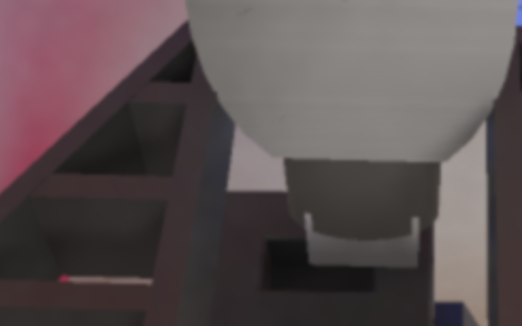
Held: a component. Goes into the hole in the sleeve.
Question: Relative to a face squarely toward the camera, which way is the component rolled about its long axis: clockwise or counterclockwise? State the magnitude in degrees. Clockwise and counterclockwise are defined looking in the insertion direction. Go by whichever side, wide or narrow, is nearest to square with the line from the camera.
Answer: clockwise, 4 deg
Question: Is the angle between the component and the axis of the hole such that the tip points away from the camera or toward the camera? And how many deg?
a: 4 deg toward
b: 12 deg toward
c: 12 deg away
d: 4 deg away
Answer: a
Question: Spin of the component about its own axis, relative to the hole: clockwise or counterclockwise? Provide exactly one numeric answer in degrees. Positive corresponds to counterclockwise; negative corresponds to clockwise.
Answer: 0
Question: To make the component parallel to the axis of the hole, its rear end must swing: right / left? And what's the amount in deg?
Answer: left, 2 deg
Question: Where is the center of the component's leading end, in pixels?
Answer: [364, 245]
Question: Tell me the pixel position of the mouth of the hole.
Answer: [318, 263]
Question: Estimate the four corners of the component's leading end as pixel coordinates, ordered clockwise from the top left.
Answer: [316, 223], [416, 225], [414, 267], [312, 264]
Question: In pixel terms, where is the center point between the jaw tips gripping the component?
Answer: [361, 58]
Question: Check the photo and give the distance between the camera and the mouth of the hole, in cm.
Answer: 14.0 cm
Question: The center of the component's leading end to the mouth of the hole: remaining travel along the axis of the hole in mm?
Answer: 3.0 mm
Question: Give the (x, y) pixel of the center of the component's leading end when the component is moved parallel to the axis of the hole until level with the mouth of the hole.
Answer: [366, 258]
